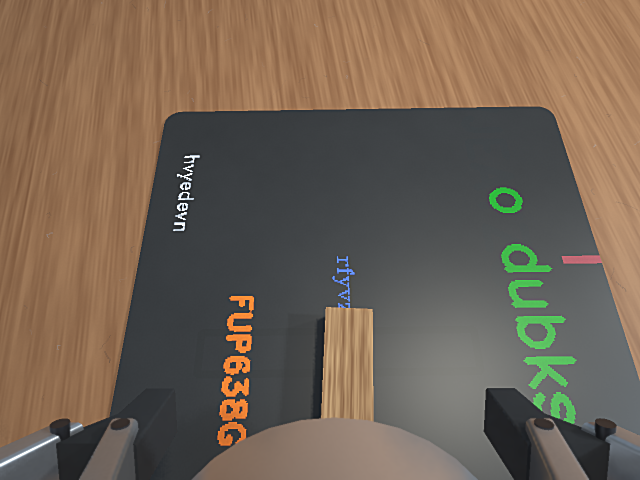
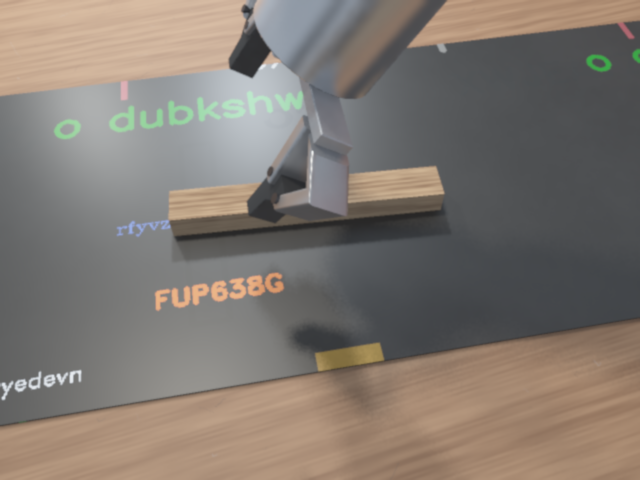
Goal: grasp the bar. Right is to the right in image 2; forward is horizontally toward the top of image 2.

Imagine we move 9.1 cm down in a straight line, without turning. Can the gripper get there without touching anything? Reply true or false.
false
